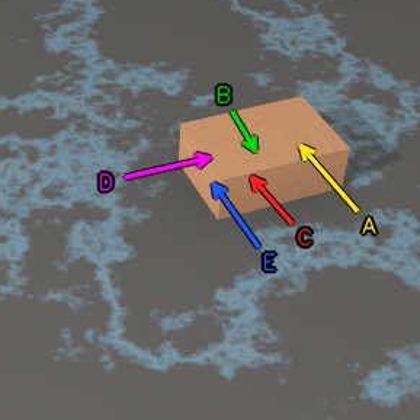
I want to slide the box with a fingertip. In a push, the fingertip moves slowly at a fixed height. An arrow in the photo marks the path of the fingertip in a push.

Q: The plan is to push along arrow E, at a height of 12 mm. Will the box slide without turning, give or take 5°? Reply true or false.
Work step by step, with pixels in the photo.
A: The push goes from (258, 246) to (213, 184).
In the photo, it goes mostly up.
The center of mass is at (261, 155). Projected to the push's height, it's at (260, 160).
The push's line passes left of the center of mass.
Pushing up, left of the center of mass, turns it clockwise.
Answer: false
